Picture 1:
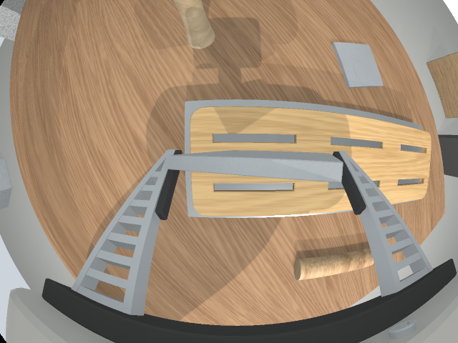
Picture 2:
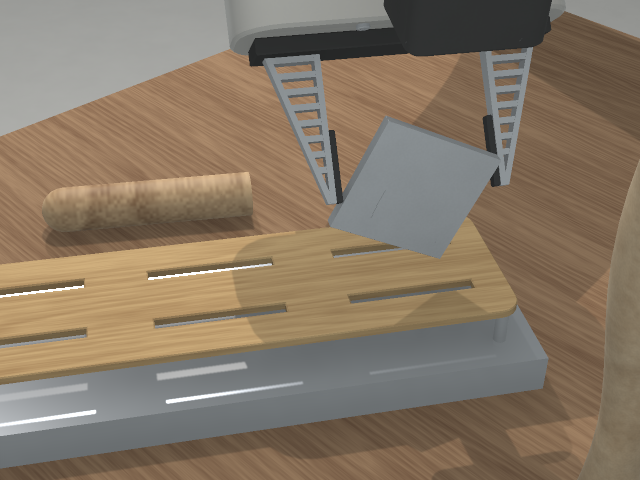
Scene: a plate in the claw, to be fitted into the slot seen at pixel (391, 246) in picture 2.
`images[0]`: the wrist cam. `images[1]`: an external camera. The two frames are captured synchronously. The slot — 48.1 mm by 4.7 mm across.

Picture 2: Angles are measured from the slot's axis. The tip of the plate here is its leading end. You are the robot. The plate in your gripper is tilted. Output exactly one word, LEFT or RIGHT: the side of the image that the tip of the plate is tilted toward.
LEFT
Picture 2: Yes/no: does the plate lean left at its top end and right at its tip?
no
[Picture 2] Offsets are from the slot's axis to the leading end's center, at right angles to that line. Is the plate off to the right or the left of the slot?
It's off to the left.
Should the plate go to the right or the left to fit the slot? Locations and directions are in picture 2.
It should go to the right.
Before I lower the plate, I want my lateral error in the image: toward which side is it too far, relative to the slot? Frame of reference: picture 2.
The left.
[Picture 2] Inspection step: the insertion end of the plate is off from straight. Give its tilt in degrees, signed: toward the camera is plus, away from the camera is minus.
8°
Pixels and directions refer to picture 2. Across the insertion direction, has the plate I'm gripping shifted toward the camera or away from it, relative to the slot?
It has shifted toward the camera.
